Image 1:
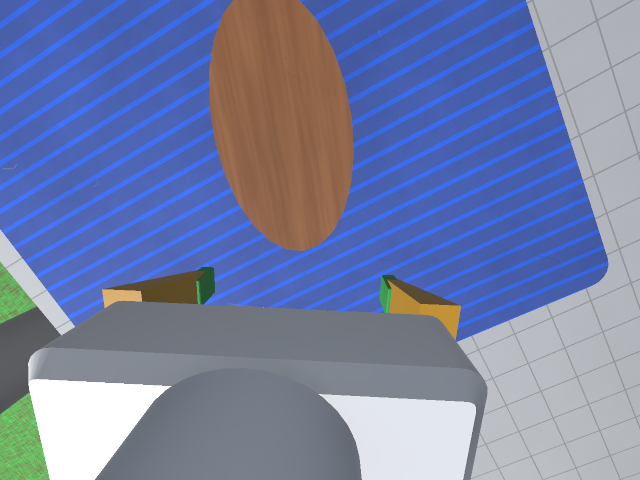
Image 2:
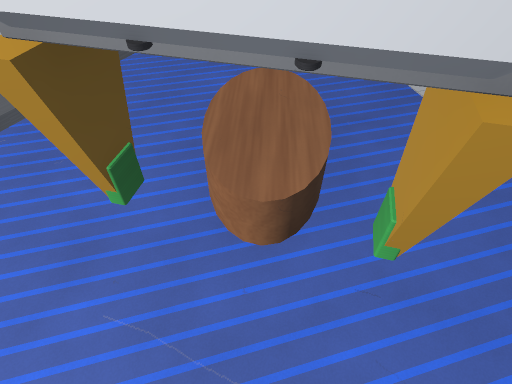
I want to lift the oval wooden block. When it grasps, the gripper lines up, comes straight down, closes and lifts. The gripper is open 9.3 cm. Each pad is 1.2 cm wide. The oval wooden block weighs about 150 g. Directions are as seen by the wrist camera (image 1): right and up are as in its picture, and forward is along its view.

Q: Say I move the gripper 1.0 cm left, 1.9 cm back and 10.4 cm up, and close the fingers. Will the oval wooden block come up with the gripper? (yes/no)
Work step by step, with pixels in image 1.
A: Open fingertips: [181, 78] and [367, 83]
Their height above the table: 3.7 cm
Way in: clear.
Between the pads: nothing. They close 0.4 cm short of it.
Answer: no

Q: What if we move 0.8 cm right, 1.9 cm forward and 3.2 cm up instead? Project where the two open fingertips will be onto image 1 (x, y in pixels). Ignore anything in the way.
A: [237, 225] and [386, 231]

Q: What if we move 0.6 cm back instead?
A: [211, 281] and [382, 289]

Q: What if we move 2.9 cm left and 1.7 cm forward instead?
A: [177, 276] and [327, 283]

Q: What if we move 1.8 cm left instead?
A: [182, 280] and [347, 287]
